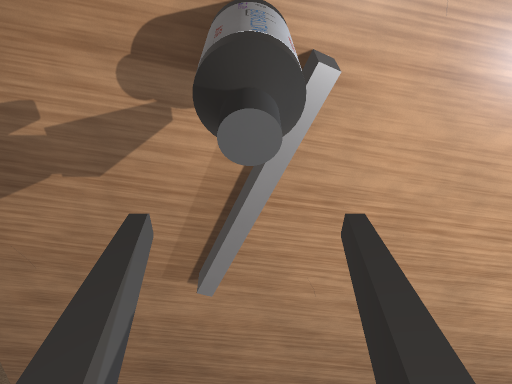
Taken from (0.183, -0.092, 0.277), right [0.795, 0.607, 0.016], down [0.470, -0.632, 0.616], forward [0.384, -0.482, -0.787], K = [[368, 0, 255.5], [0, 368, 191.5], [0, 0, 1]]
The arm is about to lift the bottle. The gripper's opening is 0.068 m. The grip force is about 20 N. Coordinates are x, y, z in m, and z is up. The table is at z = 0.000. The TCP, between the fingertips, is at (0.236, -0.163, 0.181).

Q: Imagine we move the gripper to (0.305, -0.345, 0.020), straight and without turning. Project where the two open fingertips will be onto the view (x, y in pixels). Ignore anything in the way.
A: (161, 250) and (229, 250)

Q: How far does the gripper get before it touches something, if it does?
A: About 0.241 m

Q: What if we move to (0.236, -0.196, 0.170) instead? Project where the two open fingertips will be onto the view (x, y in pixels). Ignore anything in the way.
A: (120, 250) and (282, 250)

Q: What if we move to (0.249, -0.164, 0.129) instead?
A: (197, 162) and (338, 163)

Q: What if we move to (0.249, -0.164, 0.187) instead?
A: (181, 253) and (372, 252)

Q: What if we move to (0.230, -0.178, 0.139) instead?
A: (143, 174) and (292, 175)
